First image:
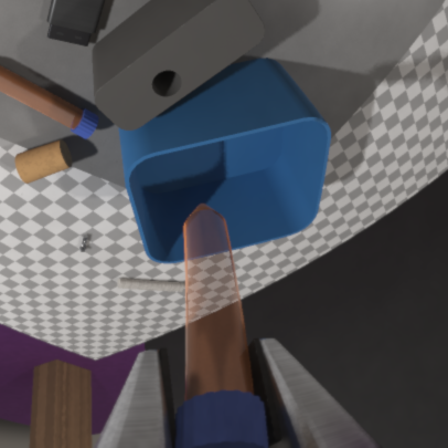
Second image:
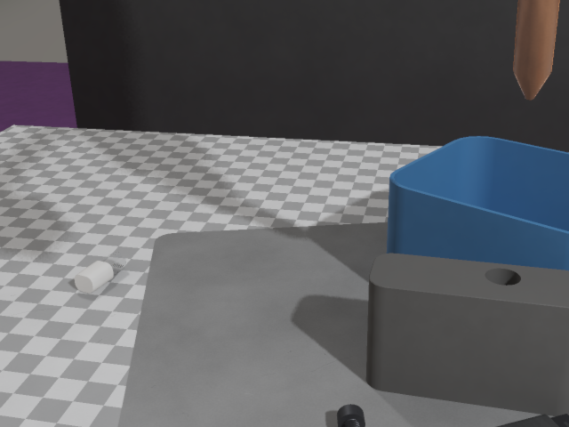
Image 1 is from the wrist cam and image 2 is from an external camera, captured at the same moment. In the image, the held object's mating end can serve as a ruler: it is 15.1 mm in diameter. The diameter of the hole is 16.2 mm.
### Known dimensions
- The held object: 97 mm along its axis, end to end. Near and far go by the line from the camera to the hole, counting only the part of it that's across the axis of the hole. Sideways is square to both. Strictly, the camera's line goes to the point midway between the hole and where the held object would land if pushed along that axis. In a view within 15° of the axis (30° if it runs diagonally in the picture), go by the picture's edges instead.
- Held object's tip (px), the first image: [202, 207]
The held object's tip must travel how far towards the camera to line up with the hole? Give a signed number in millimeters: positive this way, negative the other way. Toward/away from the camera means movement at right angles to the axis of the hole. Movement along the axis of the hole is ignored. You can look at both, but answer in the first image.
+3.5
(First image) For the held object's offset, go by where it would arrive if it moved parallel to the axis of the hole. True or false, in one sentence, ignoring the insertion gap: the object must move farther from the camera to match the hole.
False, it must not move farther from the camera.
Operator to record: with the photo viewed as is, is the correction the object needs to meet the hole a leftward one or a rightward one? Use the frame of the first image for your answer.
Rightward
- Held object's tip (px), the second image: [529, 97]
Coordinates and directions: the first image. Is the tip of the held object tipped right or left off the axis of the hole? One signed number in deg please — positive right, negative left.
+4
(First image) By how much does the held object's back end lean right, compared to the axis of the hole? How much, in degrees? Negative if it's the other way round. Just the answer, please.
-4
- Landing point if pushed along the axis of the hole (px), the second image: [508, 274]
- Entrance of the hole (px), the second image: [502, 276]
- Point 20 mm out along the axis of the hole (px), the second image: [507, 238]
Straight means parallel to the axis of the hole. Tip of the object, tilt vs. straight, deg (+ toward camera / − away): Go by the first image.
-19°
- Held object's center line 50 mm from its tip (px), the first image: [213, 302]
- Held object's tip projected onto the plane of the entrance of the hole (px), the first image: [166, 89]
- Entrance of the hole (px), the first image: [166, 83]
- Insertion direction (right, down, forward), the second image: [0.02, 0.91, 0.41]
